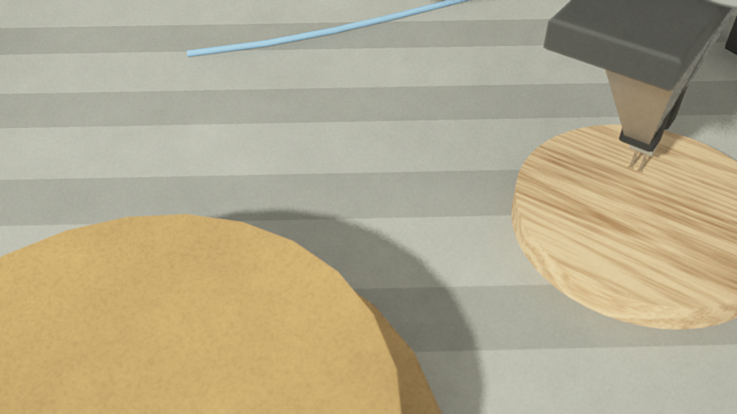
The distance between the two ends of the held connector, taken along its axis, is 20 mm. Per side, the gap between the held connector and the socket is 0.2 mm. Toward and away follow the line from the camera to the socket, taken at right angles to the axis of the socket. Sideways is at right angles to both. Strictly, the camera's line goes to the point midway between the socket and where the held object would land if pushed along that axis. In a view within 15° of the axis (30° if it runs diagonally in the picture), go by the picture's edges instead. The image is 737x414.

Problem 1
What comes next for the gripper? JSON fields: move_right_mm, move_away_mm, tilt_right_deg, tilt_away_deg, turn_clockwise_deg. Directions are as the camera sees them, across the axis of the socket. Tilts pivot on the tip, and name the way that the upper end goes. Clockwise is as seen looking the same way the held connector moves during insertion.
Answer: {"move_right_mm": 0.0, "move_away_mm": 0.0, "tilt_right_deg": 0, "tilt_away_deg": 0, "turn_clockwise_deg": 0}
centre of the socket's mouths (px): (636, 168)
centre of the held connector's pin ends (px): (636, 167)
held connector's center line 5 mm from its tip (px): (640, 153)
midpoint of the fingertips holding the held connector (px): (647, 129)
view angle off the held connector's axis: 52°
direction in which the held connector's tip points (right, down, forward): [0.00, 0.72, 0.69]
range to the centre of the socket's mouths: 20.3 cm
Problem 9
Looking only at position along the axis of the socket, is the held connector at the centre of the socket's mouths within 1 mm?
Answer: yes
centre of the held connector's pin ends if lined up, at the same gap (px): (636, 167)
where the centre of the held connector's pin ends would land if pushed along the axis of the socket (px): (635, 168)
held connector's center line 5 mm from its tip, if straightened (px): (640, 153)
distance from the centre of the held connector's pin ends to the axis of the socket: 0.0 mm
